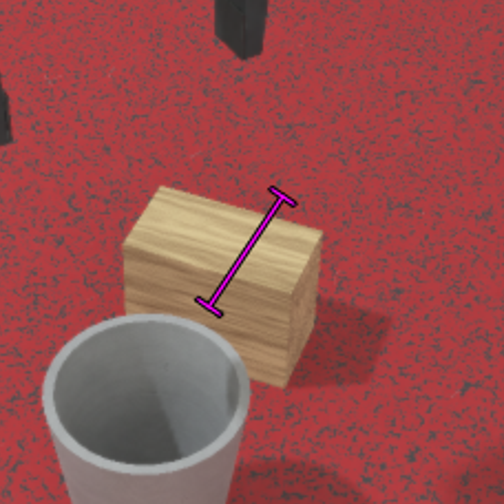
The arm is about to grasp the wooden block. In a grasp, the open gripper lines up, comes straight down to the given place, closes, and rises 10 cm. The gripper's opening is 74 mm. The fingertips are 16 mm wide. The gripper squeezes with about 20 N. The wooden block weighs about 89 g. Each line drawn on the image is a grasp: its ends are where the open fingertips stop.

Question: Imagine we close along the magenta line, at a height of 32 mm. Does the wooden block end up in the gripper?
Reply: No.
